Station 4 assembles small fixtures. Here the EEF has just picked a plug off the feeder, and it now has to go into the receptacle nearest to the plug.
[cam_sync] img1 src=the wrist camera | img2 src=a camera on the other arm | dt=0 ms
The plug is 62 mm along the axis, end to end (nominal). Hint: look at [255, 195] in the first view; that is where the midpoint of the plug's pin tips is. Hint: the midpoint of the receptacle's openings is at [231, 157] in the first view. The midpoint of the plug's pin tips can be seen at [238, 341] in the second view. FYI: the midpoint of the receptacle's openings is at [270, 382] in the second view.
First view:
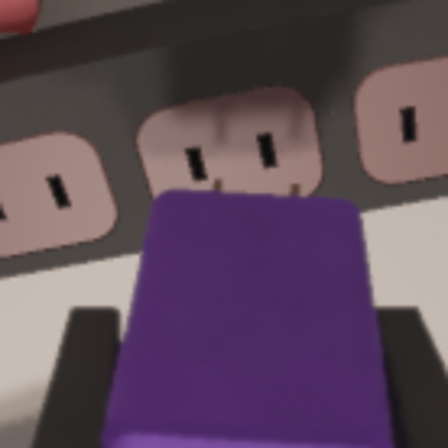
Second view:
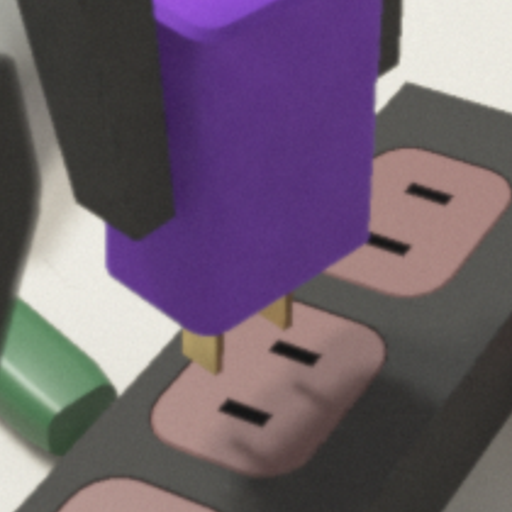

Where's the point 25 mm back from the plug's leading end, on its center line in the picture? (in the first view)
[252, 289]
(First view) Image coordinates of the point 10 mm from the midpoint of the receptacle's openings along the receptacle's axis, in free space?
[235, 190]
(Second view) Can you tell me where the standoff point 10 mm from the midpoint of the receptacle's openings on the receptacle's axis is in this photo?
[263, 330]
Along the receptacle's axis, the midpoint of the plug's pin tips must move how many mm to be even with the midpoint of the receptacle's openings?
9.7 mm
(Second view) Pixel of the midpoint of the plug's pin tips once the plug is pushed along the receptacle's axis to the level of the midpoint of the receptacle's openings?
[245, 392]
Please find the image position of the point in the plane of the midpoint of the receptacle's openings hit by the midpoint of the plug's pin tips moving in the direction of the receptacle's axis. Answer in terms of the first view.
[251, 164]
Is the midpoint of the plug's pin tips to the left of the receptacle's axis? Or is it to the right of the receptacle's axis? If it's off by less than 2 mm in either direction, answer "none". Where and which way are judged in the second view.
Left
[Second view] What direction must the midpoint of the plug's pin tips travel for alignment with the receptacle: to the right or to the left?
Right
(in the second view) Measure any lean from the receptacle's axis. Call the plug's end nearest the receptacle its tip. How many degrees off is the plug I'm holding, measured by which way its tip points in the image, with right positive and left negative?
-7°
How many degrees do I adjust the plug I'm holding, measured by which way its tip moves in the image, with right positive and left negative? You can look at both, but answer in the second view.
7°
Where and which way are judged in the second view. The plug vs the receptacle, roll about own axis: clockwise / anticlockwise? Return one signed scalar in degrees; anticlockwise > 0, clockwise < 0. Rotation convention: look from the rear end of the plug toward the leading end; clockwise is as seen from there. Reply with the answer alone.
-13
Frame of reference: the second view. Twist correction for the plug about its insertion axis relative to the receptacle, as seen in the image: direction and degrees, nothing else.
counterclockwise 13°
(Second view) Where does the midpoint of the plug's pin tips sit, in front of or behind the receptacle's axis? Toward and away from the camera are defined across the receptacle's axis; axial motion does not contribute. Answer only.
In front
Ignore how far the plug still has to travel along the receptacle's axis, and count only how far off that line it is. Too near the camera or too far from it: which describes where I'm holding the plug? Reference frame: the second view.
Too near the camera.
